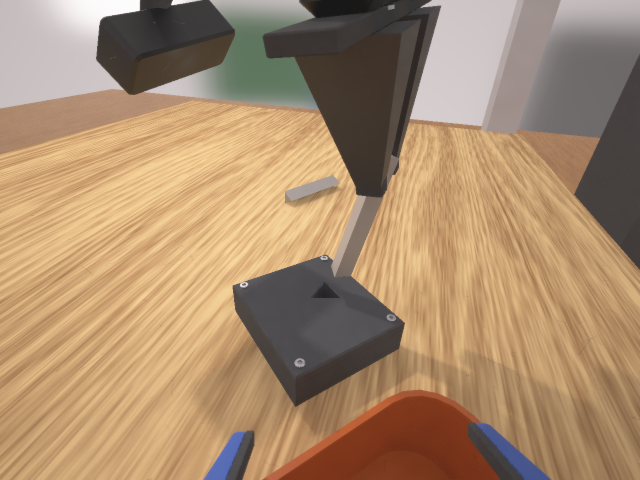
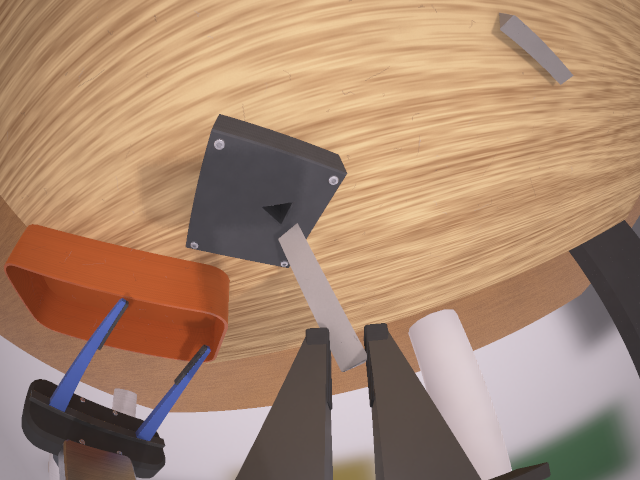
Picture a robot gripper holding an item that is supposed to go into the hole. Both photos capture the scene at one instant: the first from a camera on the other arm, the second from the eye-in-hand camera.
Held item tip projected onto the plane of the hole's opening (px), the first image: (337, 289)
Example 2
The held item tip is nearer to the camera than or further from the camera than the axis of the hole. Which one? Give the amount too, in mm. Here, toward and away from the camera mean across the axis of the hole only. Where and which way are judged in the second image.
Further, 4.6 mm
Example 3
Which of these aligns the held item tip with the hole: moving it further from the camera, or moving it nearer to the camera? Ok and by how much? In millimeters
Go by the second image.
Nearer, 4.6 mm
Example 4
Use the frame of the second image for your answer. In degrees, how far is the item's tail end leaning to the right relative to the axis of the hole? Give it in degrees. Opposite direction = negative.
16
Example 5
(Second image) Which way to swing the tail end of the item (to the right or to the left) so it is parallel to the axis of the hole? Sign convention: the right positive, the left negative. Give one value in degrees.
-16
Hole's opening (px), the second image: (278, 212)
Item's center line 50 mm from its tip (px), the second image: (335, 319)
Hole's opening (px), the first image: (325, 291)
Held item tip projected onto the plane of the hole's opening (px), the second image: (289, 218)
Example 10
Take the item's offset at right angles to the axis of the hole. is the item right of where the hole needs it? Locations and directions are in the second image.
yes
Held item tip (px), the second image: (291, 232)
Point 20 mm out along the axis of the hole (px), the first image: (327, 264)
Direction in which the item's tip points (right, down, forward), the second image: [-0.43, -0.77, 0.48]
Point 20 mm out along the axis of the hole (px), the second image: (280, 239)
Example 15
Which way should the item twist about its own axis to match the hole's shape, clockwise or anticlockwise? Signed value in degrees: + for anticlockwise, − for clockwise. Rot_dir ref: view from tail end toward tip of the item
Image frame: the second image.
-33
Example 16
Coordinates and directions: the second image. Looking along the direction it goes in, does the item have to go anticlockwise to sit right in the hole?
No
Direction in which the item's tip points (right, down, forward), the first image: [-0.32, 0.87, 0.37]
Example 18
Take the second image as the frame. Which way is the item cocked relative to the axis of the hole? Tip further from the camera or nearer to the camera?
Nearer
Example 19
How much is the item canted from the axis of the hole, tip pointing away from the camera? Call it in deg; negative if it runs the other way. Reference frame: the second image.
-9
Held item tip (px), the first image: (338, 273)
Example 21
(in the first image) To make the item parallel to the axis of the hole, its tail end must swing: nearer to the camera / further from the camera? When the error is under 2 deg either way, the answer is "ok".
Nearer
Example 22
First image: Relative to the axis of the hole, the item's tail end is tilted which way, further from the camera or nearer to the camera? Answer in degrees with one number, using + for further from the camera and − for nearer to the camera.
10
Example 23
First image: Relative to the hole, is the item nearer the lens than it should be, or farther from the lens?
Farther
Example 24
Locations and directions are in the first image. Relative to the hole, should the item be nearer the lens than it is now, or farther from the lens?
Nearer
